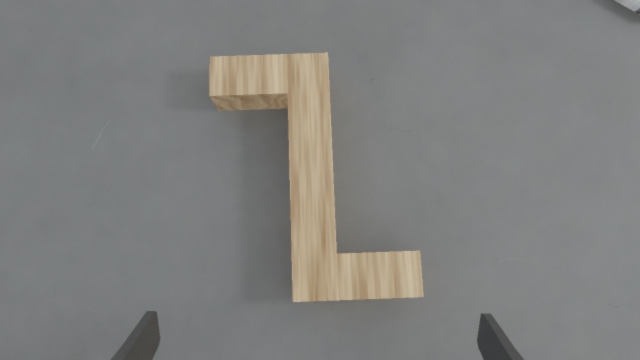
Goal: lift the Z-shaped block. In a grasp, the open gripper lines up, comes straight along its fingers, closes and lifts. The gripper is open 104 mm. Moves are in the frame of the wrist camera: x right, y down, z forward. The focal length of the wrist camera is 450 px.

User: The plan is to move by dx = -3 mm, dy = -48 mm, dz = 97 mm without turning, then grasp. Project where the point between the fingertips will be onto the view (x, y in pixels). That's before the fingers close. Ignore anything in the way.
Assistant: [313, 179]

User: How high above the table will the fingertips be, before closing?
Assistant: 24 mm

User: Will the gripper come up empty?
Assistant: No.

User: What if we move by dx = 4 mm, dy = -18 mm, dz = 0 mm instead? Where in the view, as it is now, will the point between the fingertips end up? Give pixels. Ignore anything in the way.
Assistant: [329, 271]

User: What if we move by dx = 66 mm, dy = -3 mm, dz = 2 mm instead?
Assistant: [521, 314]

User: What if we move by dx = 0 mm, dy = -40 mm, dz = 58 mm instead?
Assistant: [319, 196]

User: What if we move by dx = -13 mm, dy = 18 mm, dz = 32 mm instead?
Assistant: [285, 346]

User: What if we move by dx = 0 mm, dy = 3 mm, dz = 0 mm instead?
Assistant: [318, 334]

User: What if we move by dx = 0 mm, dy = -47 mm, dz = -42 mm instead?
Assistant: [318, 182]

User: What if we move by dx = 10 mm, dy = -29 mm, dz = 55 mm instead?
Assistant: [341, 220]

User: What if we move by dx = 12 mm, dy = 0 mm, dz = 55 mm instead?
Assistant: [345, 286]
